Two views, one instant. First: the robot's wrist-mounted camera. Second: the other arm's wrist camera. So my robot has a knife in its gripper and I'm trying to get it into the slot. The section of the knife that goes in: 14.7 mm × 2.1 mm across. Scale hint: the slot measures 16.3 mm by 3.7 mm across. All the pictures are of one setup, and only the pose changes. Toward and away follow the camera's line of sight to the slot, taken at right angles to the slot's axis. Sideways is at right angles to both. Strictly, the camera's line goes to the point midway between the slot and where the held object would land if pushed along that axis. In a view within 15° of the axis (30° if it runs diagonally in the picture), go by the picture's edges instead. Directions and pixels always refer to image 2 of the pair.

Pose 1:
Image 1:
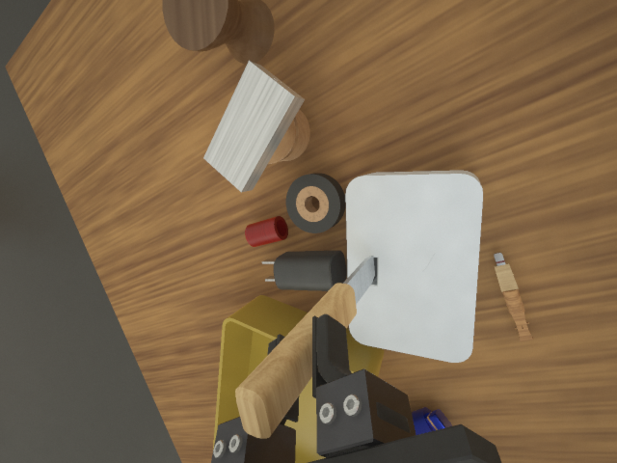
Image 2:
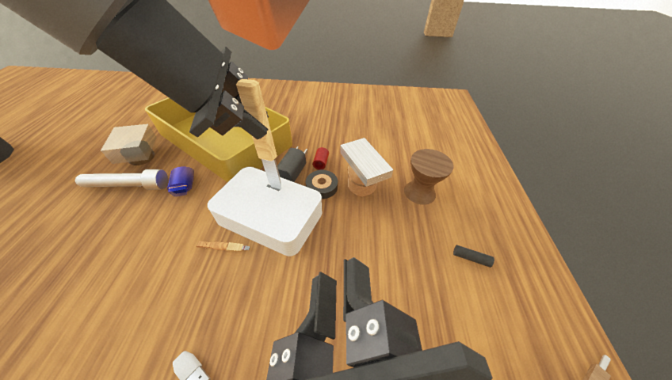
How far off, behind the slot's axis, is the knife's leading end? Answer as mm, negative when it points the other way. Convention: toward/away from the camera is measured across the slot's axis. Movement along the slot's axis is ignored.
-2.9

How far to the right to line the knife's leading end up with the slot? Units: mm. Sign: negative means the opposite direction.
-2.9

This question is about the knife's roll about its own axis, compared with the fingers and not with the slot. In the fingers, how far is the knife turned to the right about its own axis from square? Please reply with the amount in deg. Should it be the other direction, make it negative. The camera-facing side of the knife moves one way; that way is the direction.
-30.0

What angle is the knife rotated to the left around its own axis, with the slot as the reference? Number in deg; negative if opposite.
-3.2

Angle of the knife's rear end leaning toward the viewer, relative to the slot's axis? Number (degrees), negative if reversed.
-7.2

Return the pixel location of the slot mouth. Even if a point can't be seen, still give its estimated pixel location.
[273, 187]

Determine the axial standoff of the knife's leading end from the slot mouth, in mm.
1.0

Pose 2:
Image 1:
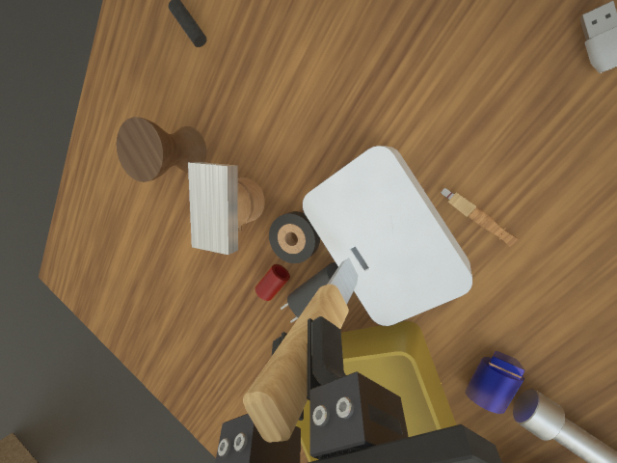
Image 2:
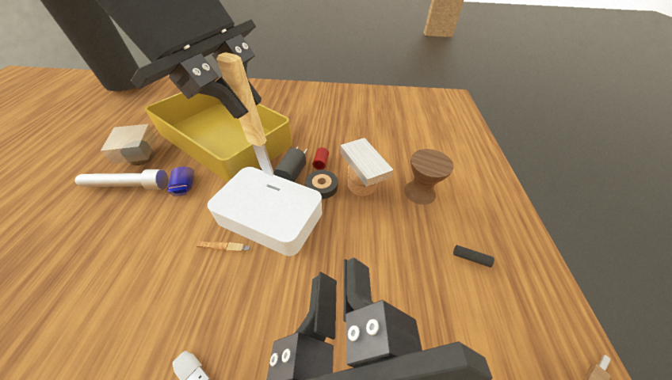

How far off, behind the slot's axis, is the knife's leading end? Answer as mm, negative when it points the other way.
-2.4

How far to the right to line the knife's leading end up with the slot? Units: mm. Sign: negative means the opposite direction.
1.3

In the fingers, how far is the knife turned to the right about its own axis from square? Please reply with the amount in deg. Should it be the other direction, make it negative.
-9.0

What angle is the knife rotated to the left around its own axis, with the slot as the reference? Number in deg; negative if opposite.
8.2

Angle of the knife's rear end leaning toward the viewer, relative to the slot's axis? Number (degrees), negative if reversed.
-4.1

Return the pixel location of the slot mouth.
[273, 187]

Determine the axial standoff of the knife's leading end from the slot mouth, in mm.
21.9

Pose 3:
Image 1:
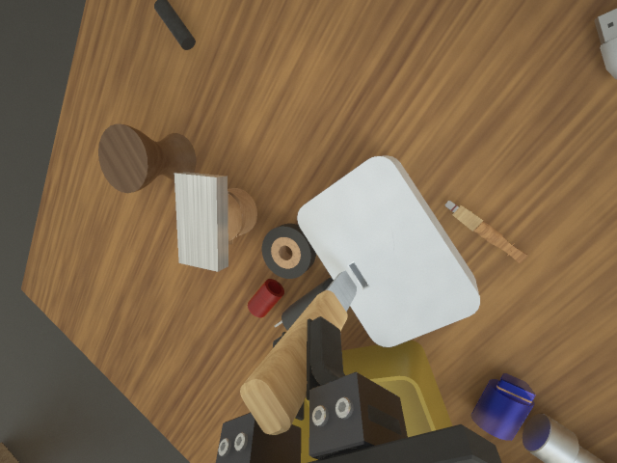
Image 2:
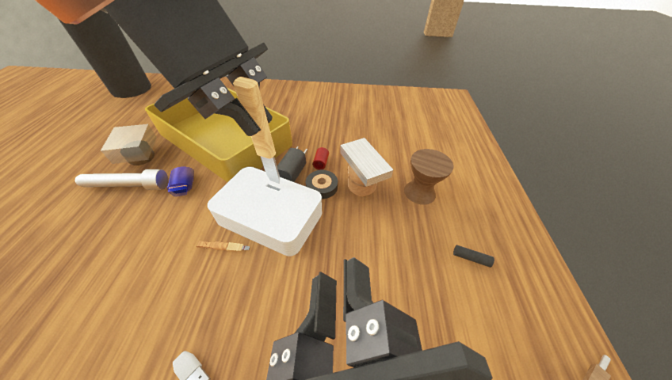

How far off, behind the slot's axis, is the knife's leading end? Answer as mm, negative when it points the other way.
0.7

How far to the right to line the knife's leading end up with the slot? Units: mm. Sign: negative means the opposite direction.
-2.9

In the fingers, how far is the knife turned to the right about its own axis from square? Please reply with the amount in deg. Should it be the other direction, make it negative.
0.2

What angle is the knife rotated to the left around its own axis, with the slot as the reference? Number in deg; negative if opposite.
-0.9

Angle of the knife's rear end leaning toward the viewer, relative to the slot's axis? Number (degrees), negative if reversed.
1.4

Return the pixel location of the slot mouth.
[273, 187]

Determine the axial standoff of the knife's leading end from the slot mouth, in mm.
6.7

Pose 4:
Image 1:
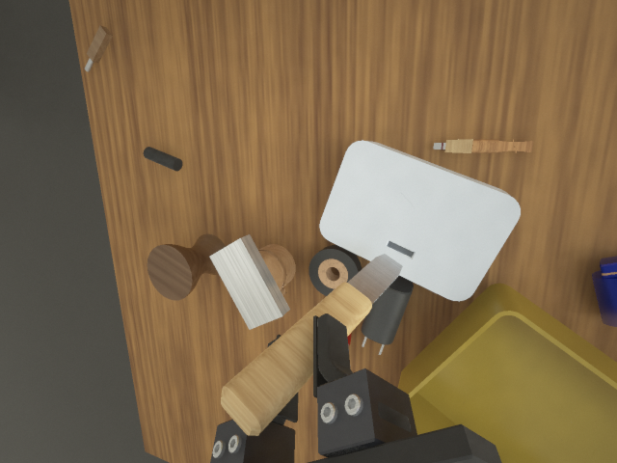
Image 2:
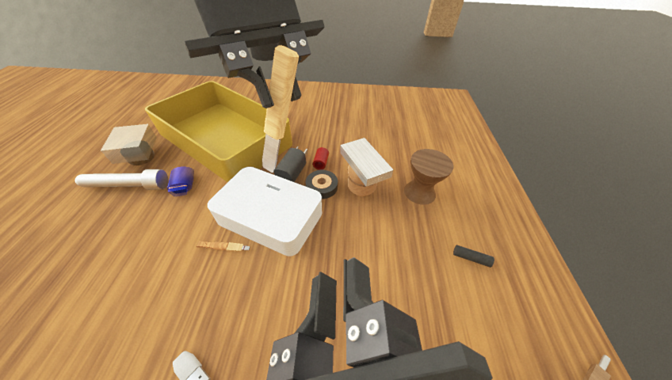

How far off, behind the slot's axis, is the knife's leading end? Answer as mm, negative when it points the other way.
-1.5

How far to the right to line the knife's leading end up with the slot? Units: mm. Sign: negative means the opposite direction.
0.8

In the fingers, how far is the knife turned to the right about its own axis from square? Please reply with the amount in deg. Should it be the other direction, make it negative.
27.9

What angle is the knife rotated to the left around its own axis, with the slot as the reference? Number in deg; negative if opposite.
5.4

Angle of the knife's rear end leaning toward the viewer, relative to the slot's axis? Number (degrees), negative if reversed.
-3.3

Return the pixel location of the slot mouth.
[273, 187]

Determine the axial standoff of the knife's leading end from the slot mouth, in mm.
27.4
